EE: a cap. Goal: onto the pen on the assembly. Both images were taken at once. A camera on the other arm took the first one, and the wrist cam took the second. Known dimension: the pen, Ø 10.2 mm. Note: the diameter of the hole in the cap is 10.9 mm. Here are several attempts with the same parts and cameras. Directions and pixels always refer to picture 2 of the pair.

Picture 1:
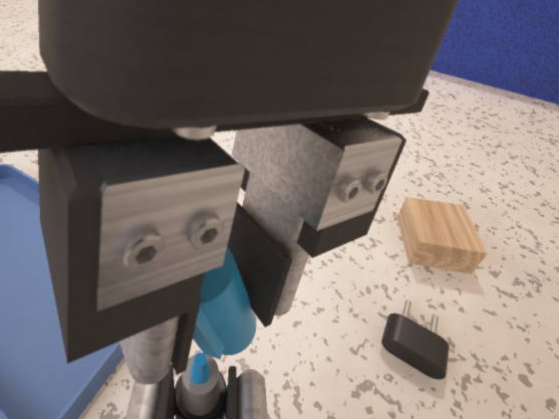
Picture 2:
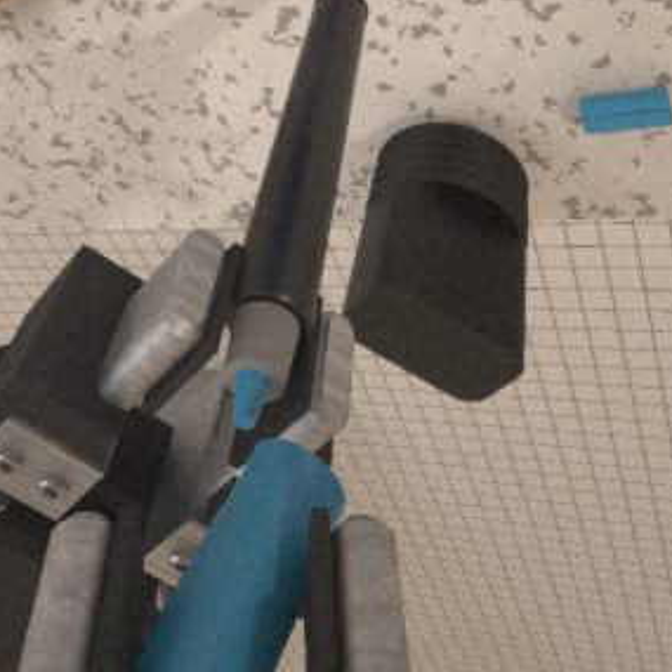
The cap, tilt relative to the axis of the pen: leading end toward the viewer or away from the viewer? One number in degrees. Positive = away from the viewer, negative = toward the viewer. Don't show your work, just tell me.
-3
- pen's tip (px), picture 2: [243, 422]
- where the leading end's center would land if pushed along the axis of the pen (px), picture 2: [307, 432]

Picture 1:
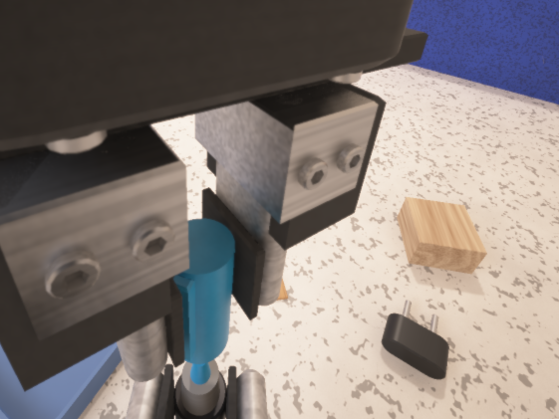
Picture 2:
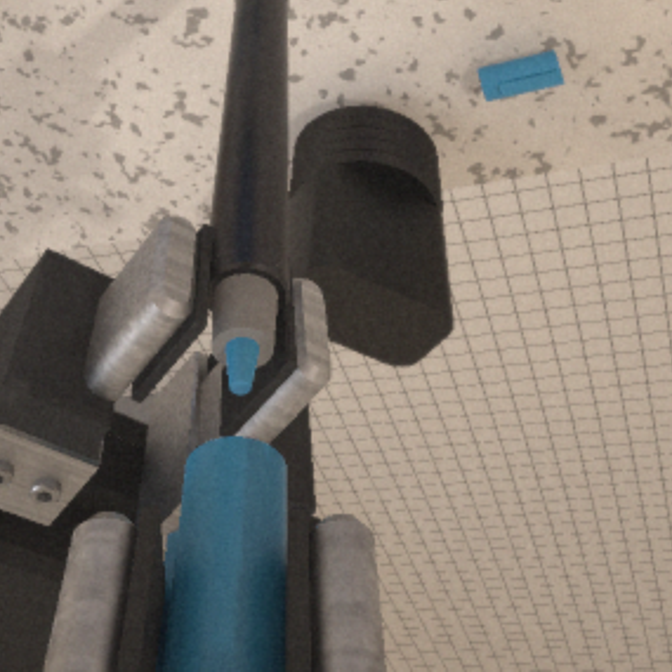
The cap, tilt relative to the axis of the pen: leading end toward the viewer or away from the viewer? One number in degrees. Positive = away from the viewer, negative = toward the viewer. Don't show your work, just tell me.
0
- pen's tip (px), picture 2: [240, 387]
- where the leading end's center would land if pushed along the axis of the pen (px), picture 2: [240, 387]

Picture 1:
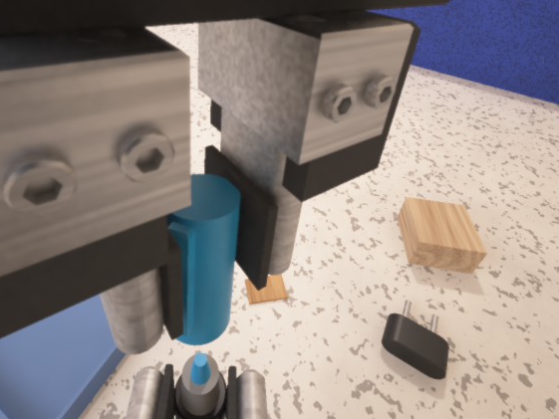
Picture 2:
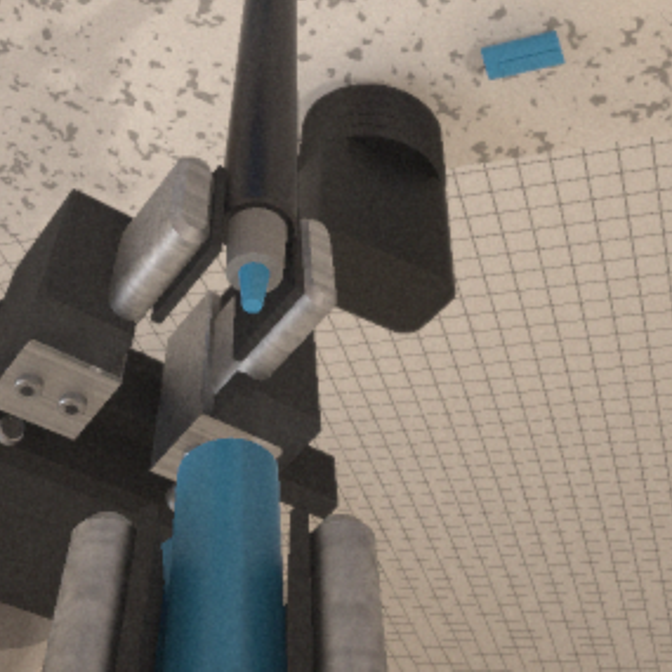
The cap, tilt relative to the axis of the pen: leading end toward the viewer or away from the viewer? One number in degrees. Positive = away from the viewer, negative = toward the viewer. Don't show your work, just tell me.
+4
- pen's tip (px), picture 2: [252, 305]
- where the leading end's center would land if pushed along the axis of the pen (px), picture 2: [239, 317]

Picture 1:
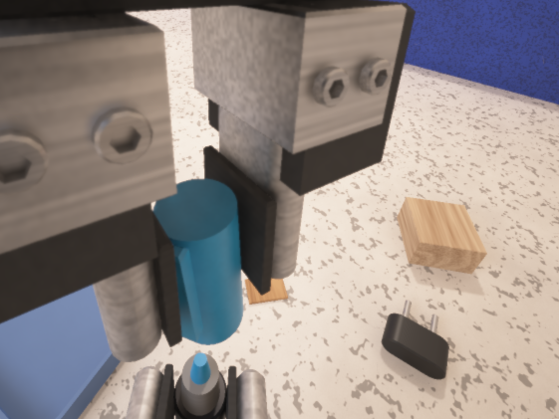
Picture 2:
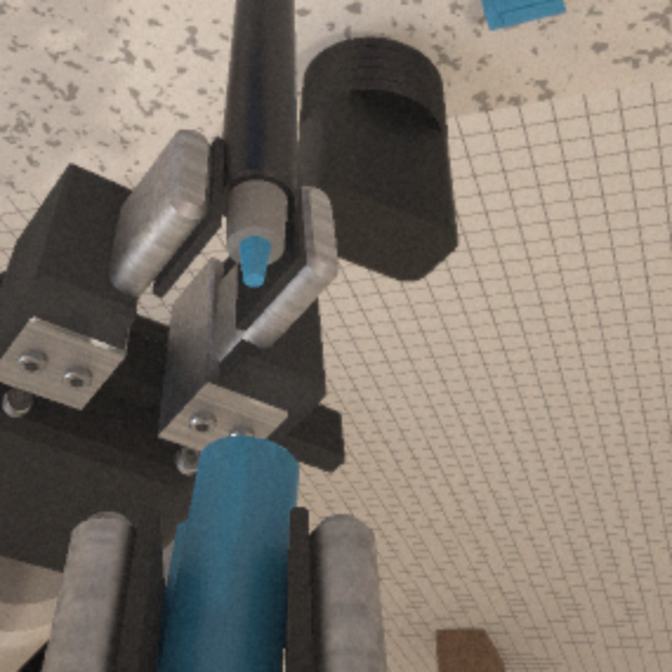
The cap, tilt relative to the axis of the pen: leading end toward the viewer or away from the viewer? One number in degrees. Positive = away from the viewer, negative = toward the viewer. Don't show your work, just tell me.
0
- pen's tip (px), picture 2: [253, 280]
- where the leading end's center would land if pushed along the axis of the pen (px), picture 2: [256, 297]

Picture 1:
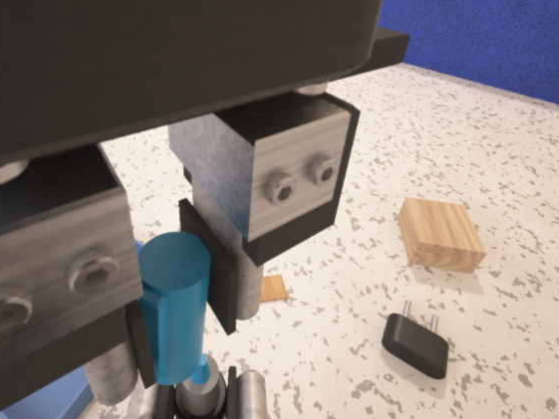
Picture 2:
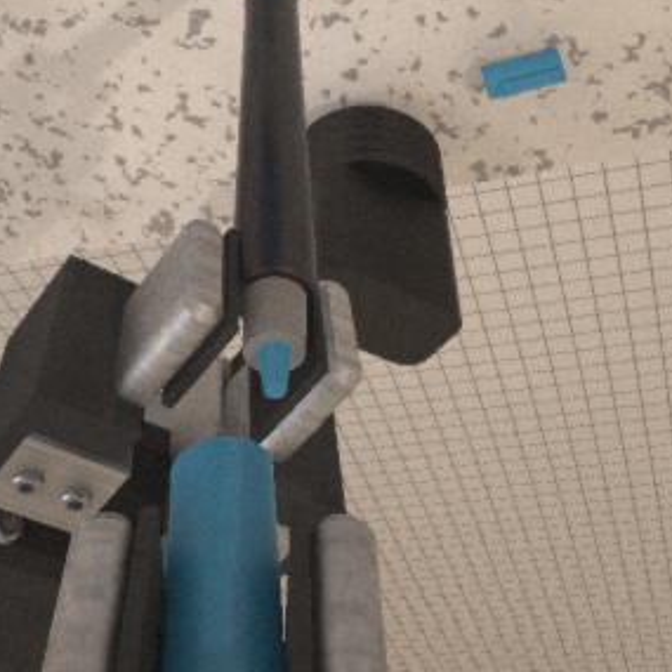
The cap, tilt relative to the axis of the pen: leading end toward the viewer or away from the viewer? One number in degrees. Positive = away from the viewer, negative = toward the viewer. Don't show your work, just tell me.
0
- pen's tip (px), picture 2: [274, 391]
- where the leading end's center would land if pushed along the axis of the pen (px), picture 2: [226, 392]
